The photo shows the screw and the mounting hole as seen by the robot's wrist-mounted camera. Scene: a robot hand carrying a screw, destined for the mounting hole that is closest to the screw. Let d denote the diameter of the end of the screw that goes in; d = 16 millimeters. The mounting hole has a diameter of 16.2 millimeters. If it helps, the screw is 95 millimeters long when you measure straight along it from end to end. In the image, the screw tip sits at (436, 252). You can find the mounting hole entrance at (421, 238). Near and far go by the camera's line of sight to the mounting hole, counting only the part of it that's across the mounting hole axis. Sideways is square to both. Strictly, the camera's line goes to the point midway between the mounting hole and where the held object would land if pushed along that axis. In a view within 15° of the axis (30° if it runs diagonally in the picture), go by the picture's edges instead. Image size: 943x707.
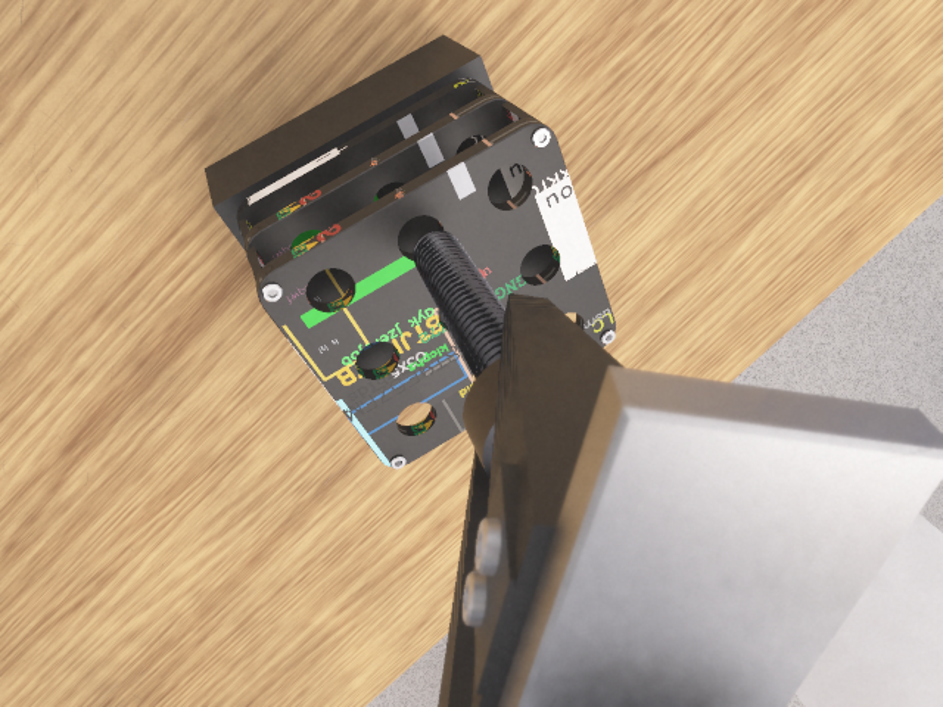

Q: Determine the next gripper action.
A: Swing the screw's back end 3.1° to the right and 2.7° away from the viewer, pivoting on its tip. Shift the screw 1 mm to the left. Then guide it straight in.
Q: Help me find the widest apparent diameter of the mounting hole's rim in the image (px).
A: 50 px
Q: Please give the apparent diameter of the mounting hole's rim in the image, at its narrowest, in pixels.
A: 43 px
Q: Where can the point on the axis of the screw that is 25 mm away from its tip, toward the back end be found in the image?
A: (458, 289)
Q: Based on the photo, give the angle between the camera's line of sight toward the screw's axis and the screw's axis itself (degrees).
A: 29.3°
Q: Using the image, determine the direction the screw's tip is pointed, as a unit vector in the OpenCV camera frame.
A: [-0.30, -0.54, 0.79]
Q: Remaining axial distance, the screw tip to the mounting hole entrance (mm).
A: 12 mm
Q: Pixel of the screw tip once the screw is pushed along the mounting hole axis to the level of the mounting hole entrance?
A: (424, 237)
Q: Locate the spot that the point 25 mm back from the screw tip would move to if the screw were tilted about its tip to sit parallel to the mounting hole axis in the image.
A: (464, 289)
